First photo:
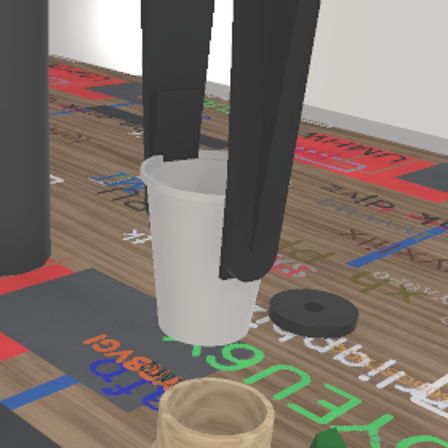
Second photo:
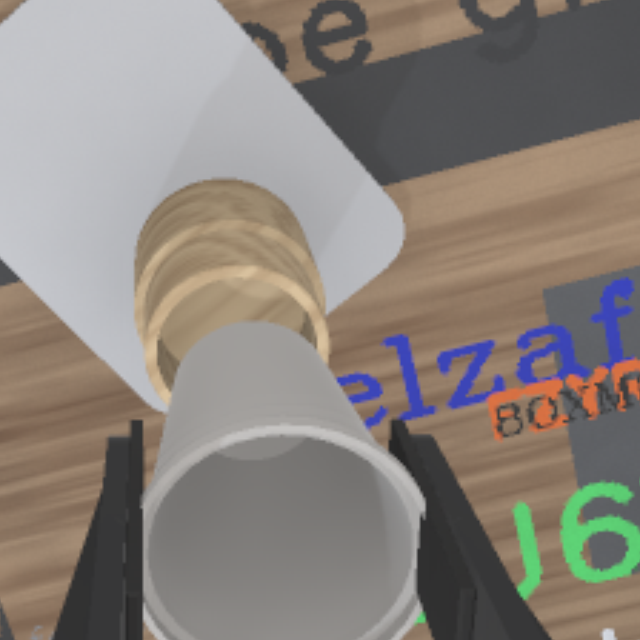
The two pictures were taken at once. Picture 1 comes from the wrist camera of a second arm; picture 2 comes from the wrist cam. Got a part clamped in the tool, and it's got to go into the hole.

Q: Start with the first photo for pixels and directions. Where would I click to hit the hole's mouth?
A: (216, 406)
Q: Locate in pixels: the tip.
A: (203, 324)
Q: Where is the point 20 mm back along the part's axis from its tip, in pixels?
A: (208, 257)
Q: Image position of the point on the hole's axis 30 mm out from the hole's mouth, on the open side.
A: (226, 316)
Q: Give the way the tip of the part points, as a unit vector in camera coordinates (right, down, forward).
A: [-0.05, 0.89, 0.46]
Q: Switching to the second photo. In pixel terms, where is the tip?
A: (251, 393)
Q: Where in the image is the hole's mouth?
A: (237, 351)
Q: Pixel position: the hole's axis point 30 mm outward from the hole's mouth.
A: (251, 437)
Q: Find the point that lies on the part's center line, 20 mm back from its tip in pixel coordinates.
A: (263, 459)
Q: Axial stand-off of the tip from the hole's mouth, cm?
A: 2.91 cm
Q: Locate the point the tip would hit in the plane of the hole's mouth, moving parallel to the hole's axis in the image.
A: (237, 315)
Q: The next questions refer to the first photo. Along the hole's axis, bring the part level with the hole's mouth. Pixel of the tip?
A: (195, 412)
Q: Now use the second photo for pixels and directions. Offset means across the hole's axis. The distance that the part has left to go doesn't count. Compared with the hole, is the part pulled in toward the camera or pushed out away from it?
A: Pulled in
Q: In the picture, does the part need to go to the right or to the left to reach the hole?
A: It needs to go to the left.
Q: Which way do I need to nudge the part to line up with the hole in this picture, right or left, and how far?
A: Left, 1.2 mm
